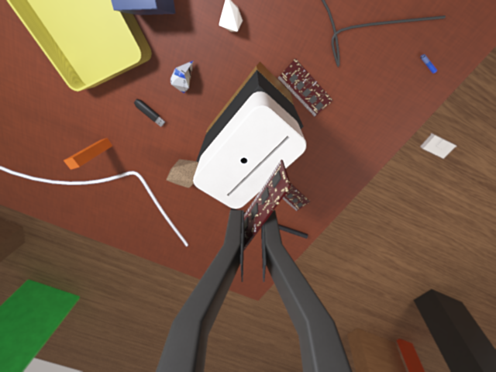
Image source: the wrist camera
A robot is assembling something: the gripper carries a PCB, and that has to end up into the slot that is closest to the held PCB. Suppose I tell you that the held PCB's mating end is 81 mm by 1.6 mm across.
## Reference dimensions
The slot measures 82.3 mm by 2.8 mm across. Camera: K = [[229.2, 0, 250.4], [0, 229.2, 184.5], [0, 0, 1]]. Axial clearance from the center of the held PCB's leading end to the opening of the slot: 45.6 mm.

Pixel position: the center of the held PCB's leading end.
(252, 203)

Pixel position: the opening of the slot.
(255, 168)

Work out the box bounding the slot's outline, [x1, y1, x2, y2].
[226, 136, 289, 196]

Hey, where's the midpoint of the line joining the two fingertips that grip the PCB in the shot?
(252, 219)

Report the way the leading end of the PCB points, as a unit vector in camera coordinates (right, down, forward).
[-0.01, -0.51, 0.86]

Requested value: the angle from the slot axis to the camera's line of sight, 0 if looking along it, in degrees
33 degrees

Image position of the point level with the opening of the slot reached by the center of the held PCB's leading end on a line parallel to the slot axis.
(252, 169)

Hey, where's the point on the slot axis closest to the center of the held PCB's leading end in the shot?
(256, 202)

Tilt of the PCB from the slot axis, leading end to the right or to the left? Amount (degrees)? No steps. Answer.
0 degrees

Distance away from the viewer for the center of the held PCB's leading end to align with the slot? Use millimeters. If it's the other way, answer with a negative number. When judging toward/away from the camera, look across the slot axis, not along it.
-0.8

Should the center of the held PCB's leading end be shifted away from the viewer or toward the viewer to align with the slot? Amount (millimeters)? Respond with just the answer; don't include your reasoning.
toward, 0.8 mm

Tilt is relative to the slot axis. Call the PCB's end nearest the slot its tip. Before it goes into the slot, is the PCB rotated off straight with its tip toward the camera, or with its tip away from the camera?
It's rotated with its tip away from the camera.

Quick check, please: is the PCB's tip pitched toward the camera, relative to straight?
No

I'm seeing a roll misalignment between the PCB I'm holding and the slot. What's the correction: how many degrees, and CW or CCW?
12° CW

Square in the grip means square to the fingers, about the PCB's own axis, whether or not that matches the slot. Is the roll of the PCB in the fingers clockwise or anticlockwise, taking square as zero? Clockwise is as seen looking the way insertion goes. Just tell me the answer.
clockwise
